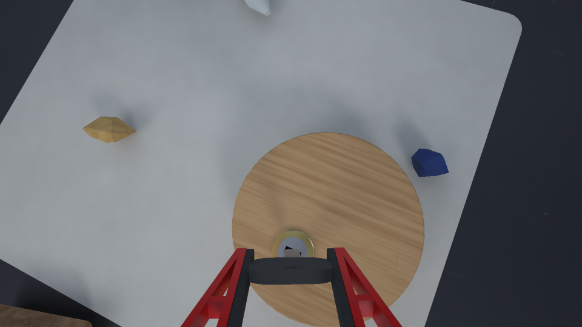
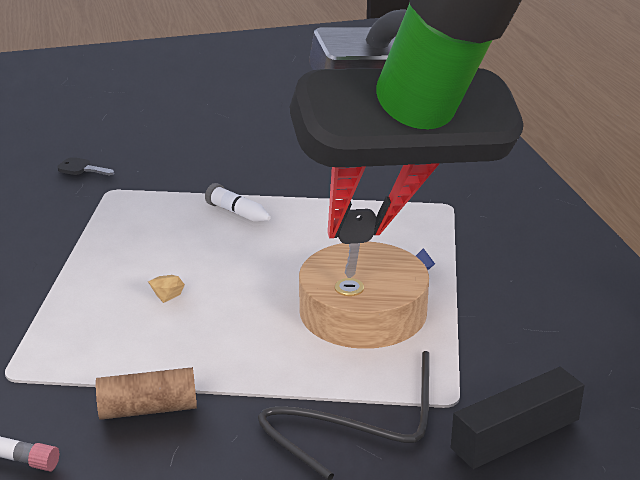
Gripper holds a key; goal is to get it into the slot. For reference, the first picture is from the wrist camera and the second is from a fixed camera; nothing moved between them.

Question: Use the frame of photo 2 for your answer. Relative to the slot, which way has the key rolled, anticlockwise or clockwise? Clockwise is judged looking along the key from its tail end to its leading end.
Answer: anticlockwise
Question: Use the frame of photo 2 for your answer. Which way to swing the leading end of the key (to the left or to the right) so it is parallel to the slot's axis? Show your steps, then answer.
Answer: Leading end at (348, 277)
50 mm back along its center line: (359, 210)
If it were straight, that would be at (349, 210)
The difference has a component of 9.5 px to the right
At about 1.59 px/mm, that's 9.5 / 1.59 = 6.0 mm
Its tail end leans asin(6.0 / 50) = 7° that way, so its leading end points to the left
Final answer: right
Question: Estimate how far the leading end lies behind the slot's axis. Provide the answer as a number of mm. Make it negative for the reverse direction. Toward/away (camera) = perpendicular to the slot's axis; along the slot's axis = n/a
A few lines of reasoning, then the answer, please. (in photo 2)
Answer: Leading end at (348, 277), slot at (349, 285)
Gap along the axis ≈ 6.5 mm
Pushed straight in, it lands at (348, 285)
Its miss has a component of 0.5 px away from the viewer
Scale that way ≈ 0.84 px/mm
Offset = 0.5 / 0.84 = 0.6 mm
Final answer: +0.6
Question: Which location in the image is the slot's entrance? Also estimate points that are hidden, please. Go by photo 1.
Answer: (292, 252)
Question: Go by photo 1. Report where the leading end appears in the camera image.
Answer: (290, 251)
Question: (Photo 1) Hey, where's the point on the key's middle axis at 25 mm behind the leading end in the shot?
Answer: (290, 261)
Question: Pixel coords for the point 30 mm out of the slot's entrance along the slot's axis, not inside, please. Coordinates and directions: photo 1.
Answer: (283, 260)
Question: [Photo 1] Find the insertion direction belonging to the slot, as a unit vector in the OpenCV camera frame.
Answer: [0.10, 0.20, 0.98]
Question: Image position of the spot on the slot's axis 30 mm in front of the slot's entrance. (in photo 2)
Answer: (350, 246)
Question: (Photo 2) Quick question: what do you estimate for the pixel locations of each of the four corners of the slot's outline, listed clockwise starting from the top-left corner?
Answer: (343, 284), (355, 284), (355, 287), (343, 286)
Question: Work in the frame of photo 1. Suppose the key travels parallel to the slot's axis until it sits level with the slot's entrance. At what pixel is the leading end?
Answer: (292, 250)
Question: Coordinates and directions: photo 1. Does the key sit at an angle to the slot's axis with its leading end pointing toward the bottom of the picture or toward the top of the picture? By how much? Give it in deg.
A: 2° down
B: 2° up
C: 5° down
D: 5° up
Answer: B
